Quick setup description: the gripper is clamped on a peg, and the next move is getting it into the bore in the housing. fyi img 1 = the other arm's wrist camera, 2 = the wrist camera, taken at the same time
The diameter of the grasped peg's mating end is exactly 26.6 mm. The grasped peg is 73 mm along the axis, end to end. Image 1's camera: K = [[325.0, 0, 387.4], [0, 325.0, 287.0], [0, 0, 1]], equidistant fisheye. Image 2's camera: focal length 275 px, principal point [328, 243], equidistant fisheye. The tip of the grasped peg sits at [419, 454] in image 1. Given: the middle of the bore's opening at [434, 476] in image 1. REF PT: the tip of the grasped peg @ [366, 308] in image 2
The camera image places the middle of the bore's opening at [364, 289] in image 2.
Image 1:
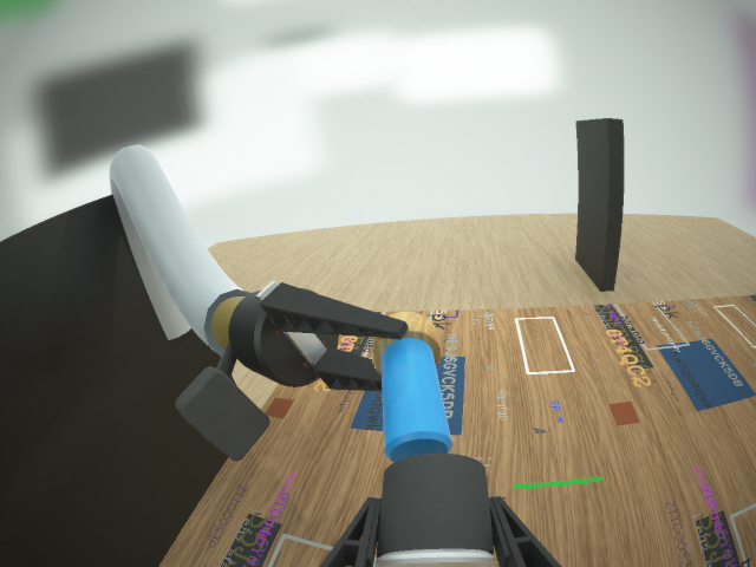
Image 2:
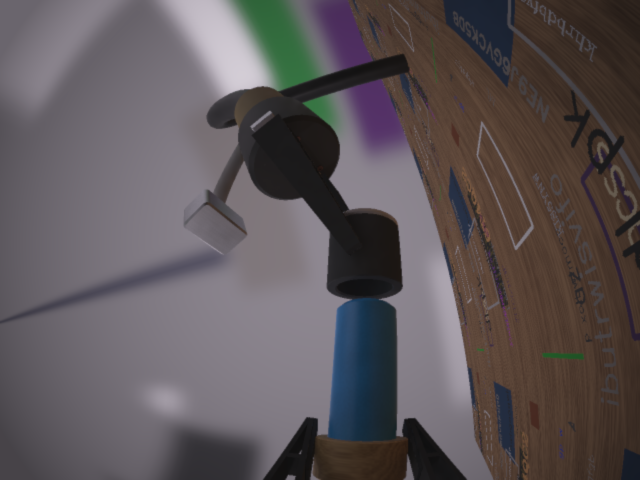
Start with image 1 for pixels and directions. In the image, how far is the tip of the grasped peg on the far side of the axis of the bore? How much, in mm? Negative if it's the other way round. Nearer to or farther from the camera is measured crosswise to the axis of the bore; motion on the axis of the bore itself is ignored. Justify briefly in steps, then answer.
Image 1: tip at [419, 454], bore at [434, 476]
Image 2: tip at [366, 308], bore at [364, 289]
Let g be the gap along the axis, d the offset away from image 1's camera, and s the offset to the right in image 1
s ≈ -5.8 mm
In image 1 it looks 9.0 mm out along the axis: 0.91 g - 0.42 d - 0.01 s = 9.0
In image 2 it looks 0.8 mm across the axis (right is positive): 0.96 d + 0.29 s = 0.8
Solving: g = 11.0 mm, d = 2.6 mm
So: +2.6
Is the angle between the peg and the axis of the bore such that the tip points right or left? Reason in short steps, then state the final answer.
Tip at [419, 454]
50 mm back along its center line: [408, 366]
If it were straight, that would be at [419, 364]
The difference has a component of 11.4 px left
At about 2.03 px/mm, that's 11.4 / 2.03 = 5.6 mm
Its back end leans asin(5.6 / 50) = 6° that way, so its tip points right
So: right
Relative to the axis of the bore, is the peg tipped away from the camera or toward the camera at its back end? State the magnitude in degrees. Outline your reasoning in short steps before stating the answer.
Tip at [419, 454]
50 mm back along its center line: [408, 366]
If it were straight, that would be at [419, 364]
The difference has a component of 1.9 px away from the camera
At about 1.41 px/mm, that's 1.9 / 1.41 = 1.3 mm
Its back end leans asin(1.3 / 50) = 1° that way, so its tip points toward the camera
So: 1° away
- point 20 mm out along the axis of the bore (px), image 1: [433, 431]
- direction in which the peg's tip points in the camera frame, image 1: [0.04, 0.50, -0.86]
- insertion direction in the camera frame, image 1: [-0.07, 0.53, -0.84]
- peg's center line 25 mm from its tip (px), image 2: [365, 363]
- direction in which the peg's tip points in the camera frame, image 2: [0.07, -0.82, 0.57]
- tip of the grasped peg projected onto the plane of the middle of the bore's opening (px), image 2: [366, 285]
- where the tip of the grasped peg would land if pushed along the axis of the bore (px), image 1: [418, 479]
